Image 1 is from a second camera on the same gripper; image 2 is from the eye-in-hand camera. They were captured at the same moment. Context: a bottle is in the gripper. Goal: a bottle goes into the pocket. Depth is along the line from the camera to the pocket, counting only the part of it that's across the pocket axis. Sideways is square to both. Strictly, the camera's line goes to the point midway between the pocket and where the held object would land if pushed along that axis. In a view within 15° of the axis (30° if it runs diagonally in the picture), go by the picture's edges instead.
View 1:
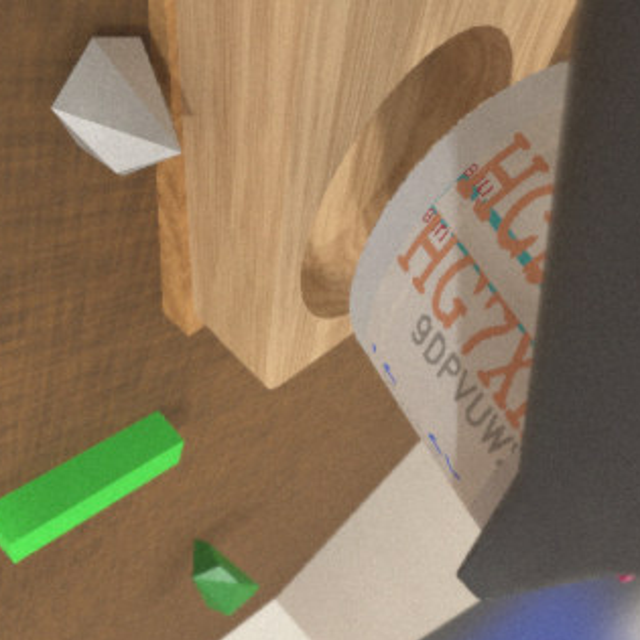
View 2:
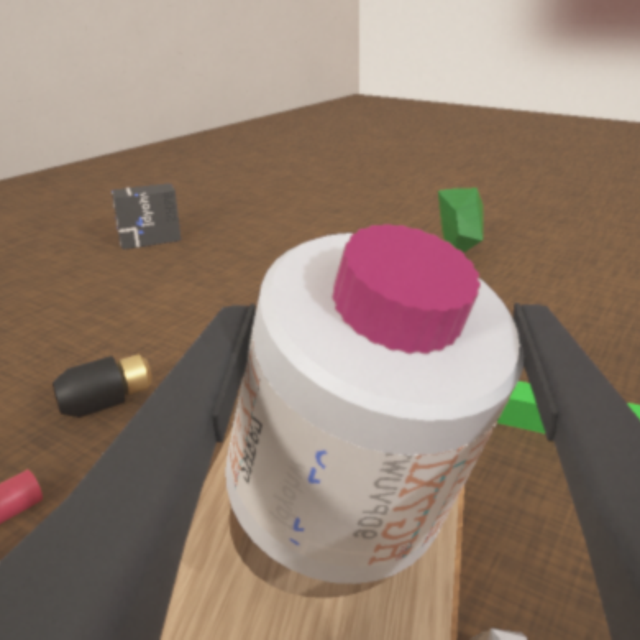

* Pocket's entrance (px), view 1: [403, 196]
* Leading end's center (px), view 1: [480, 232]
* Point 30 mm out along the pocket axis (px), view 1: [499, 282]
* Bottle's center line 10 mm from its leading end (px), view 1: [506, 267]
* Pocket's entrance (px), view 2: [332, 501]
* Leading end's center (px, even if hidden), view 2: [338, 476]
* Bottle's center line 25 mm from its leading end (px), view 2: [359, 416]
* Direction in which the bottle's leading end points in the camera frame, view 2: [-0.26, 0.81, 0.52]
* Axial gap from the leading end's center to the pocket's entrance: 22.9 mm
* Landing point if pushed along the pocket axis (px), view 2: [340, 532]
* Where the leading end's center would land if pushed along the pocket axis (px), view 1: [401, 161]
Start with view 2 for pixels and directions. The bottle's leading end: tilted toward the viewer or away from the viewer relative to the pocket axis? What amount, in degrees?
Away, 7°
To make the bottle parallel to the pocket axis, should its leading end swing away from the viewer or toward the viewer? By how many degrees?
Toward, 7°
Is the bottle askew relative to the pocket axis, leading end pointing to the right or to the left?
Left
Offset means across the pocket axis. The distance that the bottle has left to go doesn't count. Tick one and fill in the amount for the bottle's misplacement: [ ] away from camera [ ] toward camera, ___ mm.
Toward camera, 11.5 mm
